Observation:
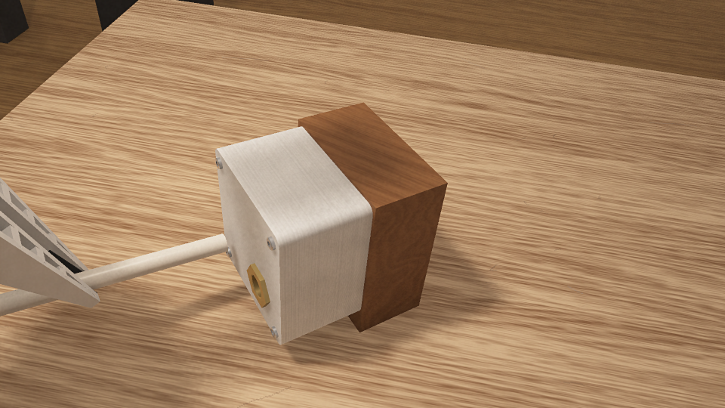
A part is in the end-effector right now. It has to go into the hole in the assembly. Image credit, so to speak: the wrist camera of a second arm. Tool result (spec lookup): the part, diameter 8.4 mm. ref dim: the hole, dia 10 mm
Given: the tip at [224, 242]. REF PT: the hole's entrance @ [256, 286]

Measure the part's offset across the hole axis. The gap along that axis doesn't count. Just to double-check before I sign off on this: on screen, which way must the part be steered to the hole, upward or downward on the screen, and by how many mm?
Downward, 22.8 mm
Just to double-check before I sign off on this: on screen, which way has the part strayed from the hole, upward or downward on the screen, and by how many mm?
Upward, 22.8 mm
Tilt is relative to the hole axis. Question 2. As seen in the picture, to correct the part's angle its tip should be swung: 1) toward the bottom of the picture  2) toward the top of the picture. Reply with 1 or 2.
2
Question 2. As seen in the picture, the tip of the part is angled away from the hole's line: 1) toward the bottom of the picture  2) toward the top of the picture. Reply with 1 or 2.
1
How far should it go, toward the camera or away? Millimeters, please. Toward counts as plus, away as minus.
+21.7 mm
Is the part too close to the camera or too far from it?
Too far
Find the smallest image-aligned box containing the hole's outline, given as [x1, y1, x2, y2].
[251, 275, 260, 297]
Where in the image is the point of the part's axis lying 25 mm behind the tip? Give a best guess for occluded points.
[169, 258]
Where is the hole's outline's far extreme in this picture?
[253, 287]
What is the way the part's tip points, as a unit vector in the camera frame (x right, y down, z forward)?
[0.86, -0.24, 0.44]
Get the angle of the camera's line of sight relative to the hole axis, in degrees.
77.0 degrees
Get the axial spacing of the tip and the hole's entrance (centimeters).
0.17 cm
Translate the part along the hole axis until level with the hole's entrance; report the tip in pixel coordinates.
[228, 241]
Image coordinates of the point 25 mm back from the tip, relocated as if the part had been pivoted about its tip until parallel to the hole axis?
[170, 261]
